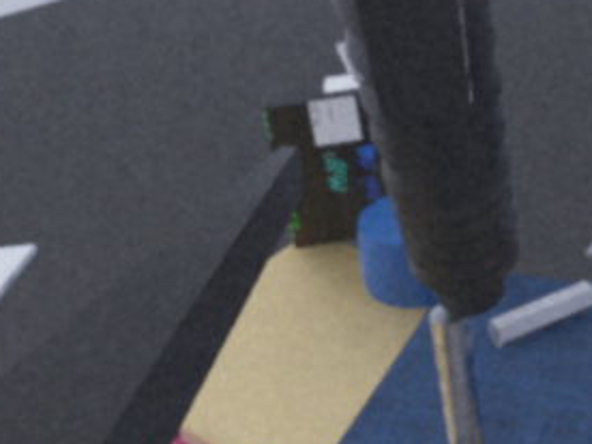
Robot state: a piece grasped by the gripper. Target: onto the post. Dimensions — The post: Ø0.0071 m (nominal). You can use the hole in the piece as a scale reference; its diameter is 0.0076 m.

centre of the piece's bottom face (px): (470, 285)
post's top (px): (448, 313)
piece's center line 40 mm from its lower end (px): (444, 152)
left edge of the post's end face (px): (429, 316)
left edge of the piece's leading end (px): (434, 291)
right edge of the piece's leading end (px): (505, 279)
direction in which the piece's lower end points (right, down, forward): [0.06, 0.62, 0.79]
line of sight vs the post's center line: 55 degrees
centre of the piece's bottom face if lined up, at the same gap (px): (446, 300)
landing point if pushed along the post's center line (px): (471, 298)

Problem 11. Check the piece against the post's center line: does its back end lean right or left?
left

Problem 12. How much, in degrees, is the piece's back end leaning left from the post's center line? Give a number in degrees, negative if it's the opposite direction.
2

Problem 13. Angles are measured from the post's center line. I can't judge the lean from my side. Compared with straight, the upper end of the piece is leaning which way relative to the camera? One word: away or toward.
toward

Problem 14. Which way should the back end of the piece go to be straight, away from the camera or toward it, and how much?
Away from the camera, 25 degrees.

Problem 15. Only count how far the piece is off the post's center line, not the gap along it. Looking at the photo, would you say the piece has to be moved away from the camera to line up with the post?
No

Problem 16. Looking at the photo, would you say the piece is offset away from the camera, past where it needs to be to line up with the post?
Yes
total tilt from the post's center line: 25 degrees
